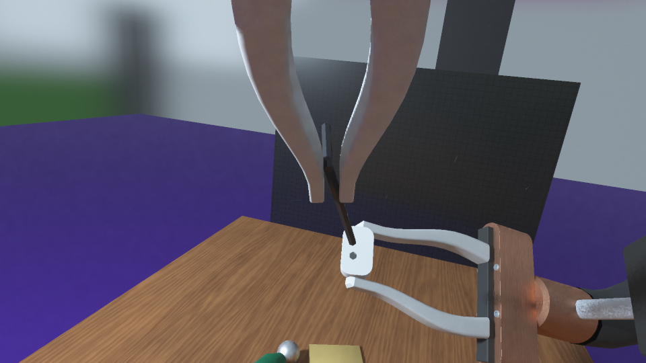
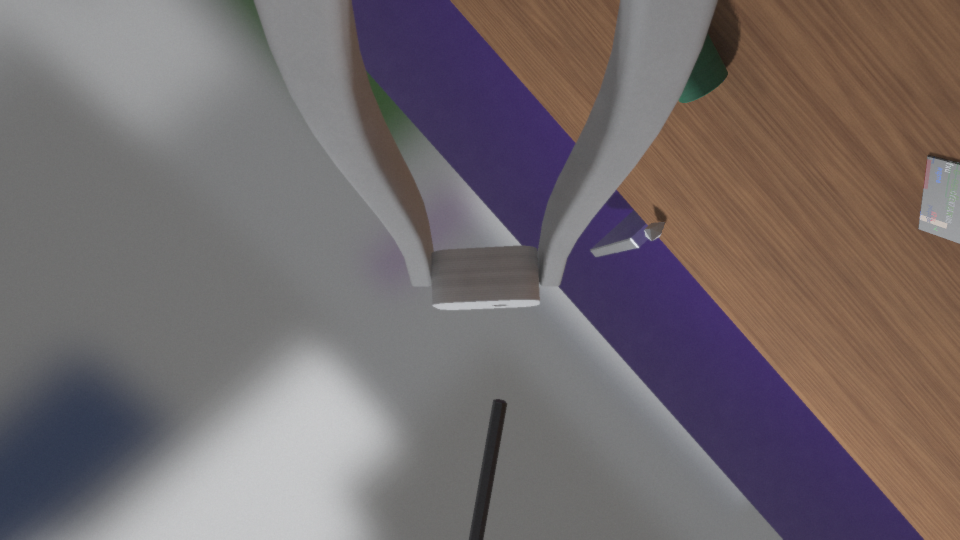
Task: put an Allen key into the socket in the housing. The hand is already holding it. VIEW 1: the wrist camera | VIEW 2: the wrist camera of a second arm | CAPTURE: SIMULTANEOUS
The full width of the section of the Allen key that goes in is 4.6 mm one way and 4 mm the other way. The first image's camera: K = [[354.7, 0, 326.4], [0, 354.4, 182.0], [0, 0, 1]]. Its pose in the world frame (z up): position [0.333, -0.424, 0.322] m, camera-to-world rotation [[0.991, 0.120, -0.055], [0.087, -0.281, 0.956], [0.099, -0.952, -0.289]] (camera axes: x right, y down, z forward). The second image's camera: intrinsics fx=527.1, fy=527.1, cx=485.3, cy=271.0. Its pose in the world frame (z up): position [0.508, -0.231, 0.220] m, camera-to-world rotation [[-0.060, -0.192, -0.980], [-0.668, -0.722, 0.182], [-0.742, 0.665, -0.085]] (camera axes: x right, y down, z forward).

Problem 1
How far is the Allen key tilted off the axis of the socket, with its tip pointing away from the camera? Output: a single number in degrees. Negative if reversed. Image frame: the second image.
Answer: -13

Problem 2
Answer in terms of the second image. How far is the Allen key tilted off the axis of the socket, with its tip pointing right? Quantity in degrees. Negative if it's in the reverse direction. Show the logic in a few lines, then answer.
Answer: Tip at (500, 401)
30 mm back along its center line: (483, 494)
If it were straight, that would be at (504, 504)
The difference has a component of 20.4 px left
At about 3.29 px/mm, that's 20.4 / 3.29 = 6.2 mm
Its tail end leans asin(6.2 / 30) = 12° that way, so its tip points right
Final answer: 12

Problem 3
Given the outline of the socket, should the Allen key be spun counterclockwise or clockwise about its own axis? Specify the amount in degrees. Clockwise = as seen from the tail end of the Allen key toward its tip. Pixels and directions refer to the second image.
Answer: Hard to tell from this view: probably between 33° clockwise and 1° clockwise. A closer look or another angle would help.
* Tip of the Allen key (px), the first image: (352, 242)
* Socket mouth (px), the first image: (353, 255)
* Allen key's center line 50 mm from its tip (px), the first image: (336, 193)
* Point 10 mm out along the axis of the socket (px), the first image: (353, 252)
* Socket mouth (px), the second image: (500, 305)
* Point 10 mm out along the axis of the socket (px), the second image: (501, 337)
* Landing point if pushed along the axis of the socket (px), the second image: (496, 306)
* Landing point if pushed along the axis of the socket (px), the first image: (350, 253)

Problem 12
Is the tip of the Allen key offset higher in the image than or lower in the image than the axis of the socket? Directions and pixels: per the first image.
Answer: Higher

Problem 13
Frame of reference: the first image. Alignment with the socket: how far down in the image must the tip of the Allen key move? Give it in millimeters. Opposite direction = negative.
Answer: 1.4

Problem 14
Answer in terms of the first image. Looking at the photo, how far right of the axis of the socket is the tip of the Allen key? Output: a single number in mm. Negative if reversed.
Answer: -1.5
